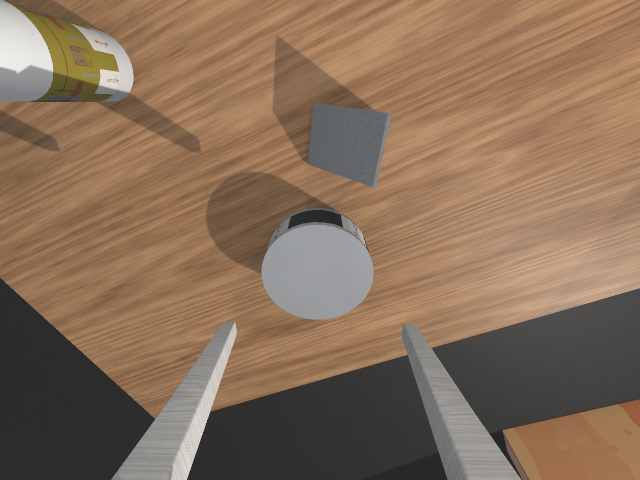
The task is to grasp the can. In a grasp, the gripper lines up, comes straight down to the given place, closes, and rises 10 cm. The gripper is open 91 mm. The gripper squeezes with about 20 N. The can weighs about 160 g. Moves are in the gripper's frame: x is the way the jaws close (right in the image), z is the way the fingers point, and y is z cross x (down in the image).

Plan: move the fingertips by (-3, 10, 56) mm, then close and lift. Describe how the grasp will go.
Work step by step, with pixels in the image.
Open fingertips: (253, 283) and (376, 284)
Their height above the table: 41 mm
Way in: clear.
Between the pads: nothing. They close 6 mm short of it.
Answer: The fingers miss it, and close on air.

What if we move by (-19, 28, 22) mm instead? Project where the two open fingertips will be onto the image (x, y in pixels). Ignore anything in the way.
(221, 335) and (358, 337)

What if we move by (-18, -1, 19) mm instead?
(214, 303) and (364, 304)

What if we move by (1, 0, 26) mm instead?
(249, 298) and (394, 299)

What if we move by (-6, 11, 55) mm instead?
(250, 285) and (373, 286)
